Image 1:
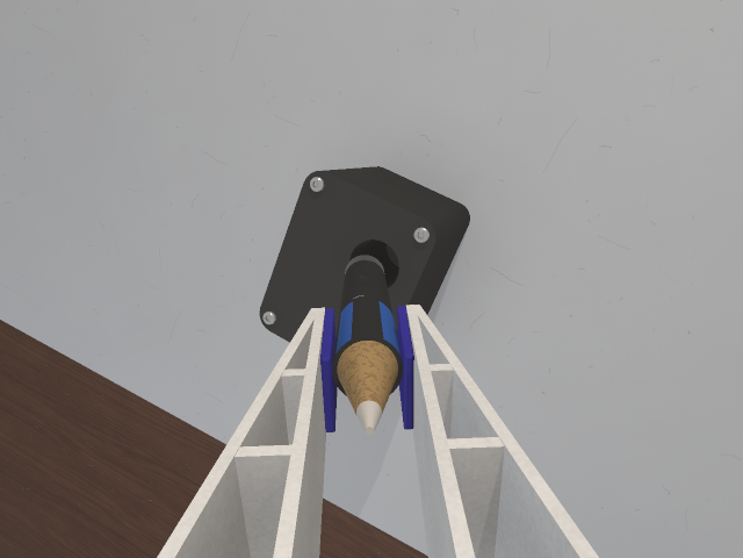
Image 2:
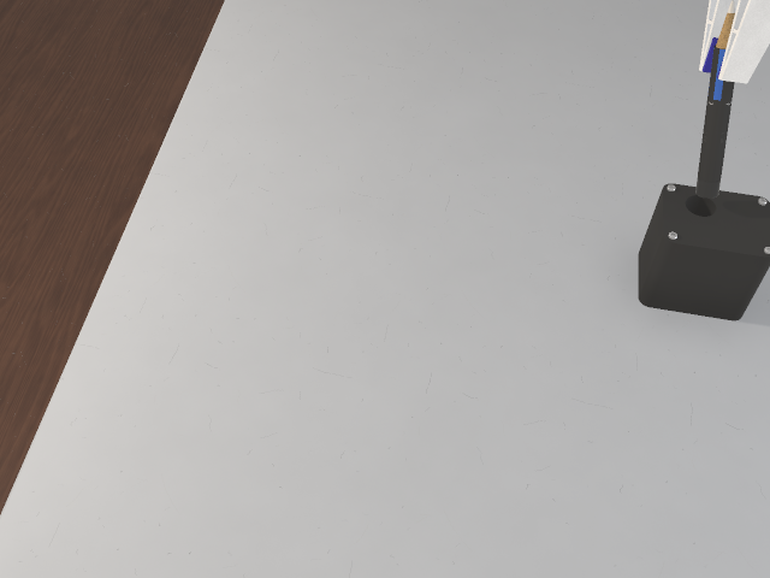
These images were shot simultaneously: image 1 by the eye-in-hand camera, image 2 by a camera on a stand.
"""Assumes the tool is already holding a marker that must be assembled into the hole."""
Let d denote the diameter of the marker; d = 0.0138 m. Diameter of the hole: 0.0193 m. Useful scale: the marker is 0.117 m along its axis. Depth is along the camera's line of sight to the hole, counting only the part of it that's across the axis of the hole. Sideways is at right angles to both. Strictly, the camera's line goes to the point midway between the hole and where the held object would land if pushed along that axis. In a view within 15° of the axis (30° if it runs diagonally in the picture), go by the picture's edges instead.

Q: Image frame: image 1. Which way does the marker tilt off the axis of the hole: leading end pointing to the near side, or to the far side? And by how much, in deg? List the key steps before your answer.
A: Leading end at (364, 273)
50 mm back along its center line: (365, 312)
If it were straight, that would be at (297, 310)
The difference has a component of 52.7 px to the near side
At about 3.29 px/mm, that's 52.7 / 3.29 = 16.0 mm
Its tail end leans asin(16.0 / 50) = 19° that way, so its leading end points to the far side
=> Far side, 19 degrees
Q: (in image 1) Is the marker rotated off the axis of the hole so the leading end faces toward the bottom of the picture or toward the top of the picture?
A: Up
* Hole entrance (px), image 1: (373, 265)
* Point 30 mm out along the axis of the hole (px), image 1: (341, 283)
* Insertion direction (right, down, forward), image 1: [0.34, -0.20, 0.92]
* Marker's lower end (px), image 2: (706, 194)
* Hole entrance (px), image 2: (700, 205)
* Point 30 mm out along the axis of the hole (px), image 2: (715, 170)
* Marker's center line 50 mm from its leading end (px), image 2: (717, 117)
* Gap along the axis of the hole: 9.5 mm
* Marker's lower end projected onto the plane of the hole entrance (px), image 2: (702, 205)
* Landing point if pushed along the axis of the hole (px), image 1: (374, 268)
